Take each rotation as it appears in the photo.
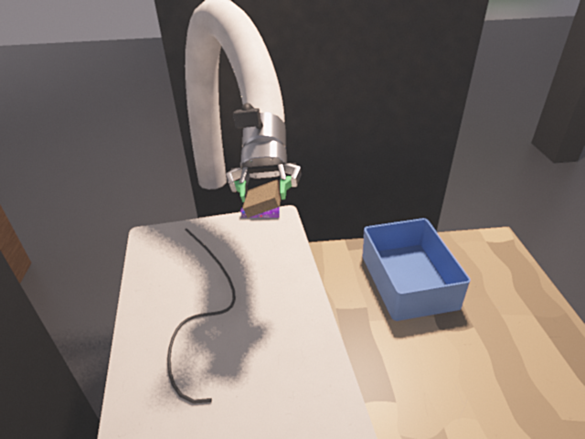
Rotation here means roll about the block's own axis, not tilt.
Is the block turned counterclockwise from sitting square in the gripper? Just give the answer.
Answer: yes
